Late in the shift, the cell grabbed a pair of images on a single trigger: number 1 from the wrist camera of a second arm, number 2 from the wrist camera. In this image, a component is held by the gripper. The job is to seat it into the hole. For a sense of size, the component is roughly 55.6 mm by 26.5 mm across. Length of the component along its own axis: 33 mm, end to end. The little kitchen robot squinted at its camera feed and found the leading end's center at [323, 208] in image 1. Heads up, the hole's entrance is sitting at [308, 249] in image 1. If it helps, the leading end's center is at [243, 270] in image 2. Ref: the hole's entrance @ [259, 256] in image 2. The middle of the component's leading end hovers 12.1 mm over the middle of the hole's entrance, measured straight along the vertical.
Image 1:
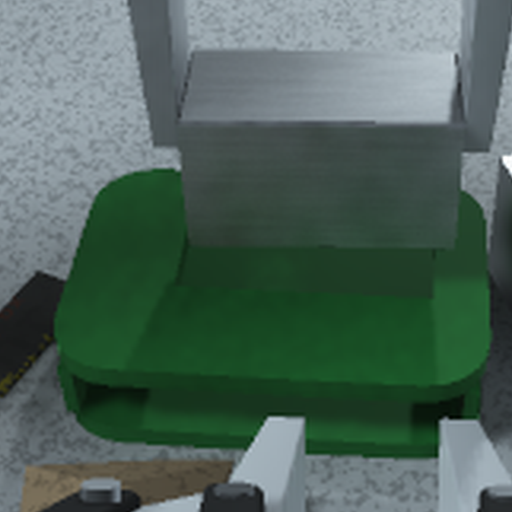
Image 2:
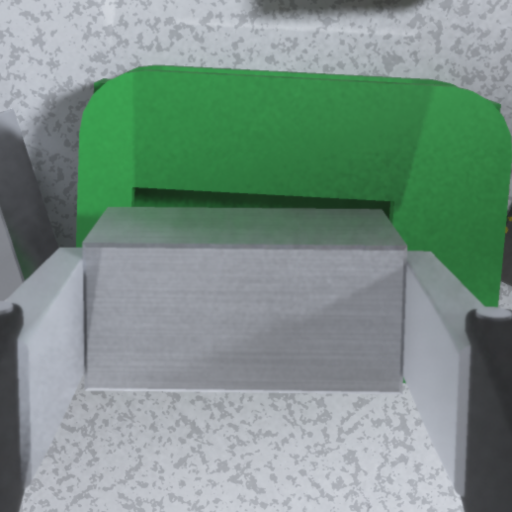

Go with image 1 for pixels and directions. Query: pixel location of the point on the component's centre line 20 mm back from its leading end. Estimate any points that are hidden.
[322, 134]

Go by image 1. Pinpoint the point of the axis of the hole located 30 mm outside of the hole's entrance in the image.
[306, 142]

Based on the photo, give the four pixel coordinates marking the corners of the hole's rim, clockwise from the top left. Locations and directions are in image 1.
[192, 204], [435, 215], [434, 298], [173, 285]

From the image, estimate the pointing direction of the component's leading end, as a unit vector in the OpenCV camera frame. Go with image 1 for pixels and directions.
[-0.01, 0.71, 0.70]

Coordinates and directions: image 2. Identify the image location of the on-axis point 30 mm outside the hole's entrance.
[261, 296]

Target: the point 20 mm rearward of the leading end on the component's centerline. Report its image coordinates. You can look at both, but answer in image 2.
[243, 298]

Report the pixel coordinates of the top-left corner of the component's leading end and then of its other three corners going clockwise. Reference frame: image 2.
[111, 209], [377, 211], [374, 331], [113, 328]

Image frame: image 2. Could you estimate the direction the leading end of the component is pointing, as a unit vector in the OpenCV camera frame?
[0.02, -0.14, 0.99]

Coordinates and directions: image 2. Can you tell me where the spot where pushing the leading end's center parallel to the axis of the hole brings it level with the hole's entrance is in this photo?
[244, 256]

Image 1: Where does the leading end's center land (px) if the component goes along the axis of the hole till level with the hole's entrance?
[323, 249]

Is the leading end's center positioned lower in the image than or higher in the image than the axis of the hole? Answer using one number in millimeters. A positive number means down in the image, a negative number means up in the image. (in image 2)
-0.1

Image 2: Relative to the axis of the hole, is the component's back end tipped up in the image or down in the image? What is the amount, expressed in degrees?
0.2° up

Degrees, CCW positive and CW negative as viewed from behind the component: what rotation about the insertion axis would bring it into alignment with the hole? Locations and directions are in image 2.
-2.6°

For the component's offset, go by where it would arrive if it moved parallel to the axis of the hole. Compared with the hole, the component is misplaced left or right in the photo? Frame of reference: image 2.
Left

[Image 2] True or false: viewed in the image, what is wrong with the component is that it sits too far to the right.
False
